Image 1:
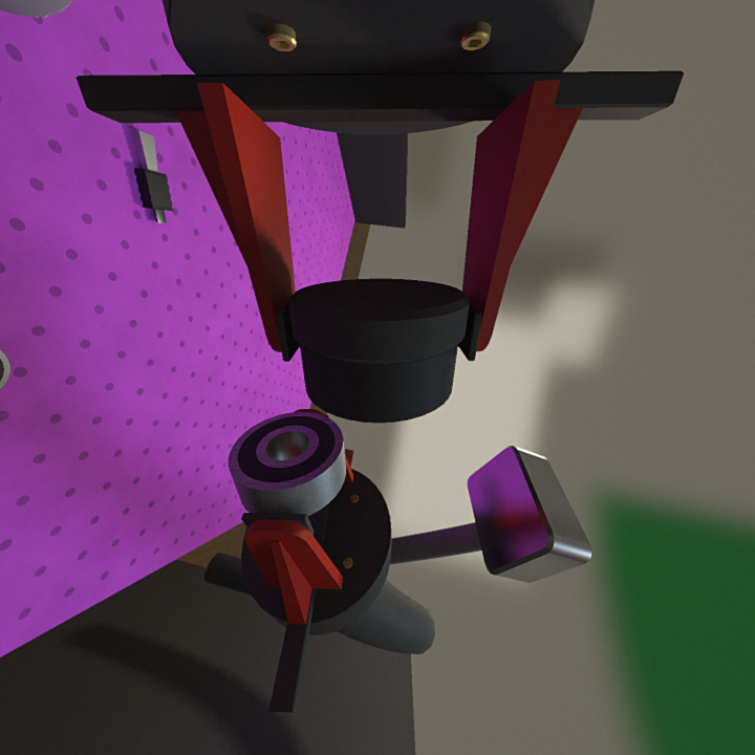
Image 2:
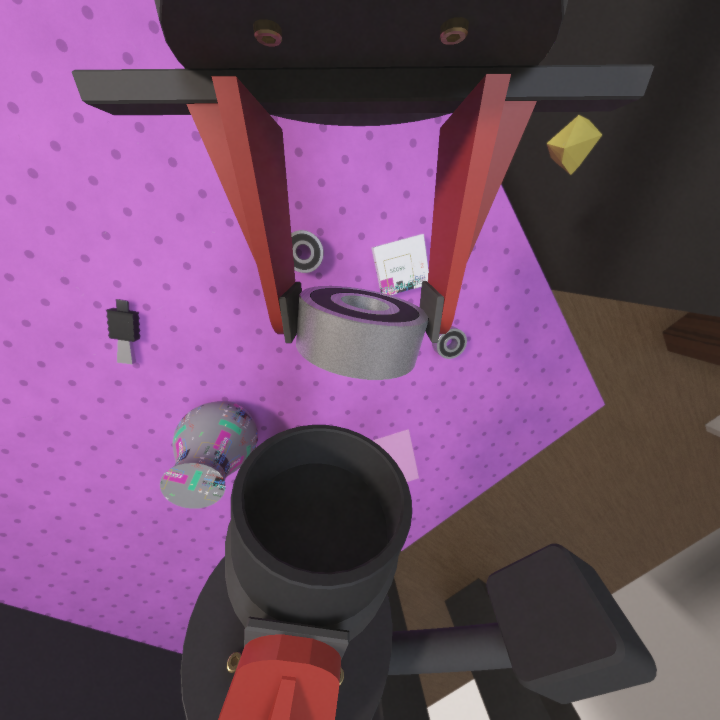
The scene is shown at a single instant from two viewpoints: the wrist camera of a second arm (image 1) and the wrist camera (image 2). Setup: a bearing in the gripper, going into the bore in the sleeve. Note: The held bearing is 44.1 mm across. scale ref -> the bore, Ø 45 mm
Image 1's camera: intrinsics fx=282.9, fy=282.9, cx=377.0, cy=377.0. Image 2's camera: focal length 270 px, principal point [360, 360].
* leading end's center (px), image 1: [288, 444]
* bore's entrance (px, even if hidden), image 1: [378, 380]
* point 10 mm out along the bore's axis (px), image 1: [378, 404]
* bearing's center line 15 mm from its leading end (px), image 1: [293, 471]
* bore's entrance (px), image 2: [327, 482]
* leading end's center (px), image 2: [356, 348]
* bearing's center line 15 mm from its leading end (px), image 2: [364, 309]
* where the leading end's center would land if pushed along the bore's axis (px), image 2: [343, 409]
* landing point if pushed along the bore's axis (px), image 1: [276, 382]
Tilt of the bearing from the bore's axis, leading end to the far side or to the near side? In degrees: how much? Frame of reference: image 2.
0 degrees
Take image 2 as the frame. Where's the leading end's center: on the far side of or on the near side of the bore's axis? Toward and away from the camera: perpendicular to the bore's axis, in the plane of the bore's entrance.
far side
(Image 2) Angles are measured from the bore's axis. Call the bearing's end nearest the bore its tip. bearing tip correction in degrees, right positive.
-2
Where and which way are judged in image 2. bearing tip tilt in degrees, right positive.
2
